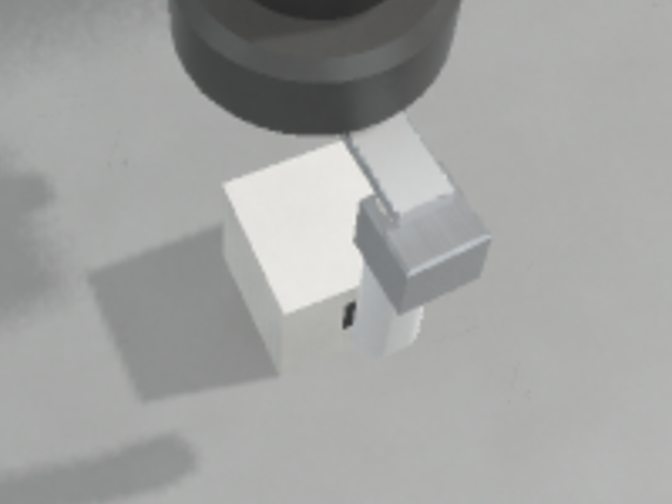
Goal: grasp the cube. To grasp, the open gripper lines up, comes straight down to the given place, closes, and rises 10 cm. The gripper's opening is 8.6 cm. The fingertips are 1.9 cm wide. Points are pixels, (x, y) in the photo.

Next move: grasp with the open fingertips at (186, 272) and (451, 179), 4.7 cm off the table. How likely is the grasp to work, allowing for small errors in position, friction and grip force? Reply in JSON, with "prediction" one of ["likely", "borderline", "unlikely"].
{"prediction": "borderline"}
